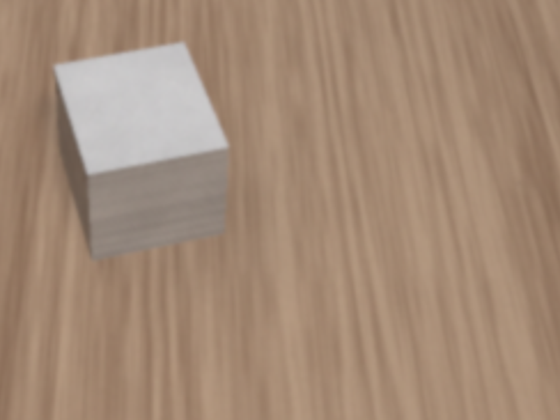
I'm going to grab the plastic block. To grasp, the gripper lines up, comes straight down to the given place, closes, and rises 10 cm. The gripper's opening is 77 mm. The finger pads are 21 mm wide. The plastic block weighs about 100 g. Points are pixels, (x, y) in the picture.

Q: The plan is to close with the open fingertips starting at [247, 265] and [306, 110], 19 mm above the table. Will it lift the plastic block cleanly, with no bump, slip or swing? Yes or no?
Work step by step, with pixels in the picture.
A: Way in: clear.
Between the pads: nothing. They close 5 mm to the side of it.
Answer: No
